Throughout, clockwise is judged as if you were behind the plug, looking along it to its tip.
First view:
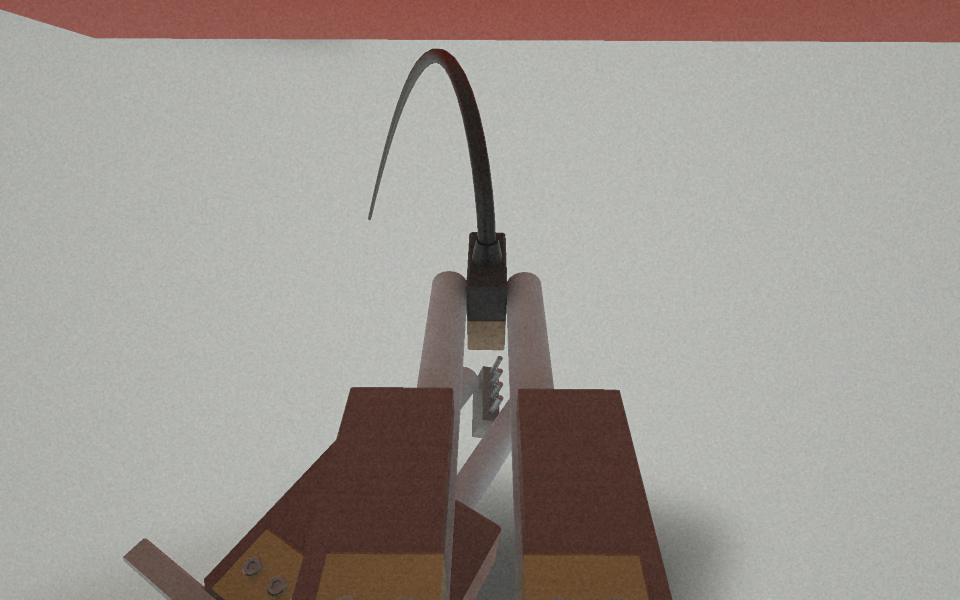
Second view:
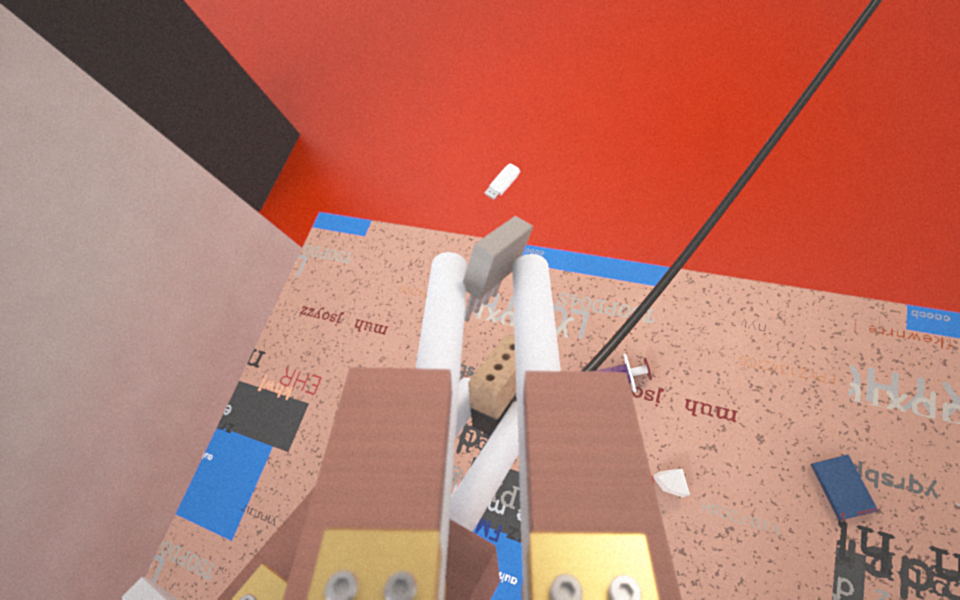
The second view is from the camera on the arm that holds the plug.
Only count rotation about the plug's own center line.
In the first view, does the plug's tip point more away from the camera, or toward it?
Toward
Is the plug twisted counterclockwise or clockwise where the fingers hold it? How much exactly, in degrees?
31° clockwise
